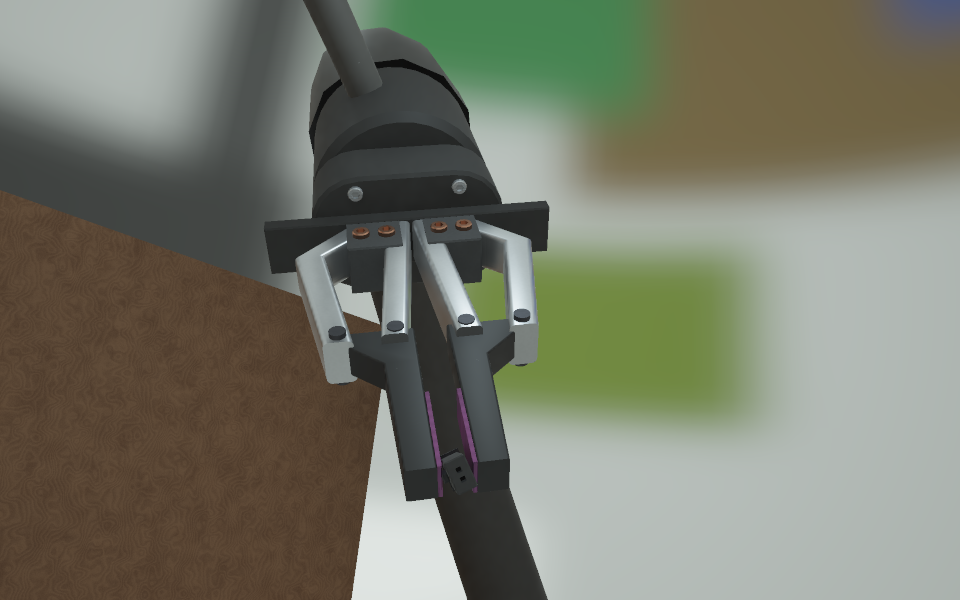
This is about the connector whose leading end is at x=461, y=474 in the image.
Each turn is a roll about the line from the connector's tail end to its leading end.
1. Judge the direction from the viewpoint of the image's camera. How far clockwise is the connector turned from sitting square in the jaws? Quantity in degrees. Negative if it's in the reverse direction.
-19
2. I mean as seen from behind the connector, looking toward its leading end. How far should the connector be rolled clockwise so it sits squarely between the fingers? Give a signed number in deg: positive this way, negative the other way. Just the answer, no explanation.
-19
